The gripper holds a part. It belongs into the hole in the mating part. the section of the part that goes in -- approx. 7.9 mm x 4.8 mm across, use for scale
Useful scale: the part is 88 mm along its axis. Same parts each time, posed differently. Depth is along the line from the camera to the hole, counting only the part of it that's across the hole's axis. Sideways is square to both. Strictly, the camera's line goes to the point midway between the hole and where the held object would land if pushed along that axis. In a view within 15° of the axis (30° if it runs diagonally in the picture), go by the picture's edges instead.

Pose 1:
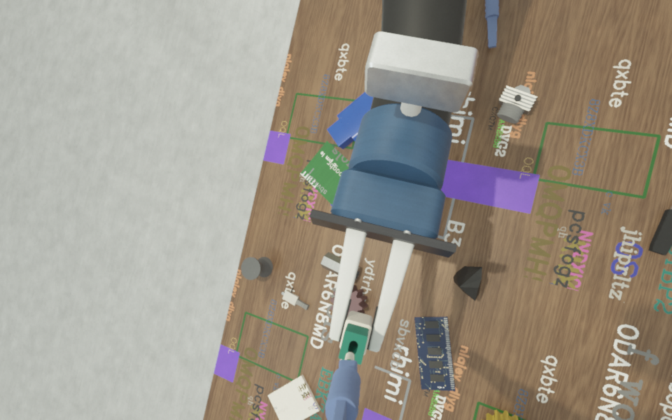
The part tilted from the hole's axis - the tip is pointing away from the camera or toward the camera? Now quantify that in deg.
0°
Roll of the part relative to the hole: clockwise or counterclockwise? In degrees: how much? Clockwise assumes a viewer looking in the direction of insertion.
counterclockwise, 13°
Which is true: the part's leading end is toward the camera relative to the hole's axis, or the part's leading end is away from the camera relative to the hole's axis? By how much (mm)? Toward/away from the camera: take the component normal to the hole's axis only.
toward, 0.1 mm
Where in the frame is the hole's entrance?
[352, 347]

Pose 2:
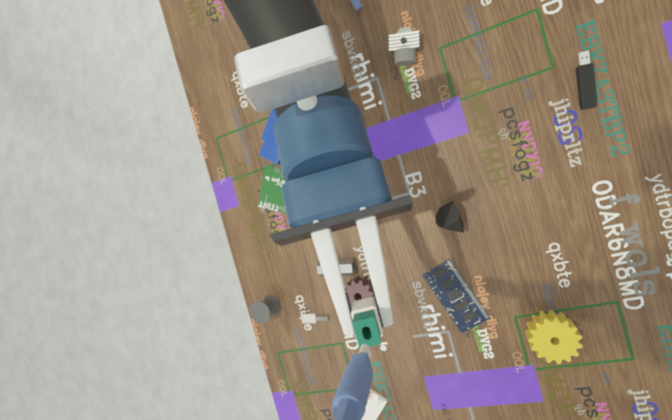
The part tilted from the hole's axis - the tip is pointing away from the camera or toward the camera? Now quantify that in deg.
toward, 2°
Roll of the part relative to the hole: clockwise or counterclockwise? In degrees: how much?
0°
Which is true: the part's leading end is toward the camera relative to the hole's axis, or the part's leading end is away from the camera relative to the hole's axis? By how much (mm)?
away, 0.1 mm
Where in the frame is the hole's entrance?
[366, 333]

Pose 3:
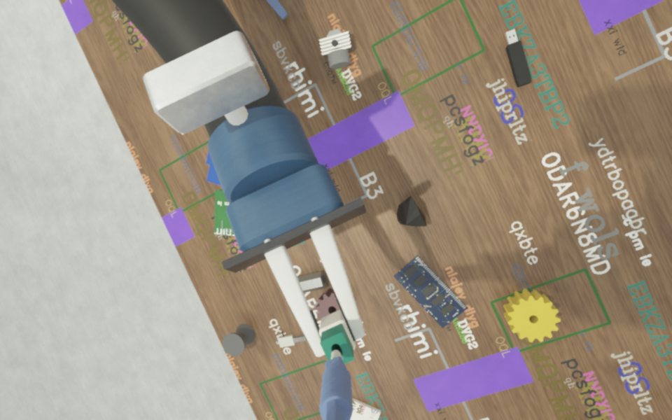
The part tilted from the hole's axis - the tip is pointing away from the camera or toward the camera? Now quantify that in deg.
0°
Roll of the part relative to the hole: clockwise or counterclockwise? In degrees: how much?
0°
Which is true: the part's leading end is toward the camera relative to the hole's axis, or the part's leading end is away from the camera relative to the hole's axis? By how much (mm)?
away, 0.1 mm
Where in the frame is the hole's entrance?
[337, 350]

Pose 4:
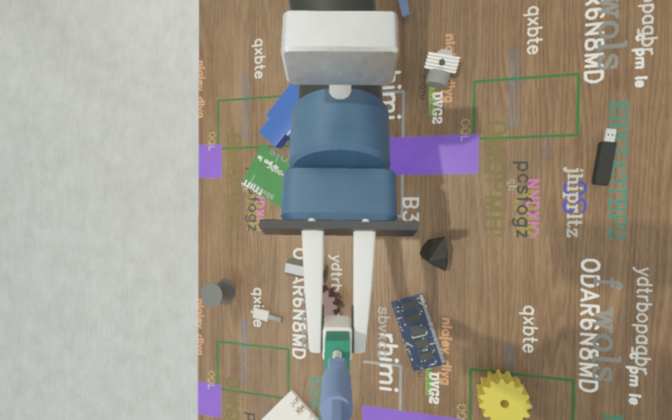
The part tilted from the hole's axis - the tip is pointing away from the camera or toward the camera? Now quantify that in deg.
0°
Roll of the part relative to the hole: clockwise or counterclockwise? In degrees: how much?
0°
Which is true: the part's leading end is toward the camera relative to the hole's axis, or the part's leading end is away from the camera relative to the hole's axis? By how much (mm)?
0.0 mm
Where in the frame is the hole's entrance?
[337, 356]

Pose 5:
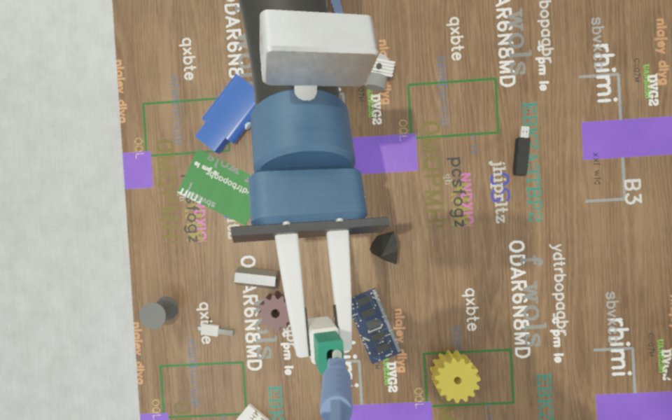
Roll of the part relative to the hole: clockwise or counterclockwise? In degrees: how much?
0°
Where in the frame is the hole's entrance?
[331, 357]

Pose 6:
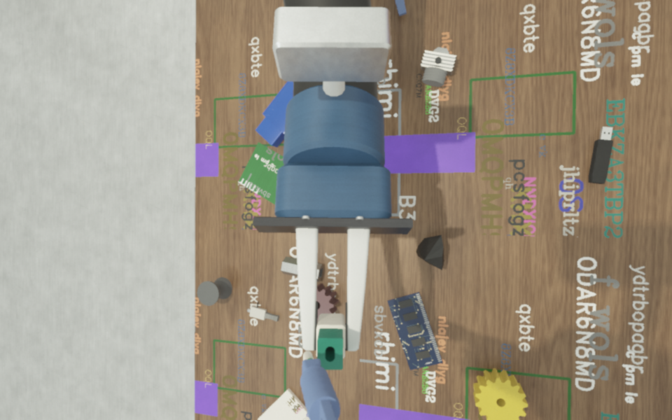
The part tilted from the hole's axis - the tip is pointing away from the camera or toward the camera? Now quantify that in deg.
away, 2°
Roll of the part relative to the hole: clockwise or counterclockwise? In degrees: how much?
0°
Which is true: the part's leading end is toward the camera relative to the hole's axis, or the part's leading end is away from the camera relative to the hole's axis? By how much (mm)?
away, 3.4 mm
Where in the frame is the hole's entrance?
[330, 354]

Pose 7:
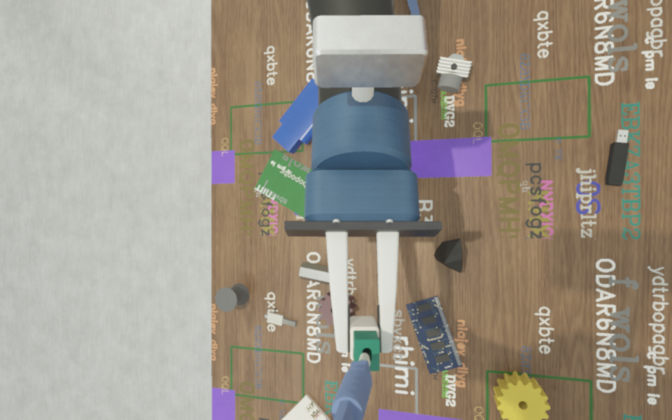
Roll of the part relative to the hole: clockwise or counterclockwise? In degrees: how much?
counterclockwise, 12°
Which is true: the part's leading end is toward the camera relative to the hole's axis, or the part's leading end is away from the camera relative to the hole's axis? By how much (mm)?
away, 1.1 mm
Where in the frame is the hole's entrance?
[366, 355]

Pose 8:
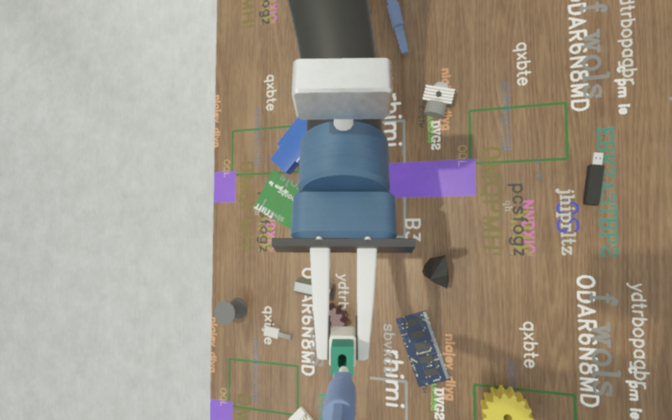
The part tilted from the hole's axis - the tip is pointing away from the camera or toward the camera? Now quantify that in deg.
away, 4°
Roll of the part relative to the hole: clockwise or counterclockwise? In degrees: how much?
counterclockwise, 1°
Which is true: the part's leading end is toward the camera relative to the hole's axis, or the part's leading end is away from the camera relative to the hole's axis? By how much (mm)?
toward, 0.8 mm
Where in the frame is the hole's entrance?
[342, 361]
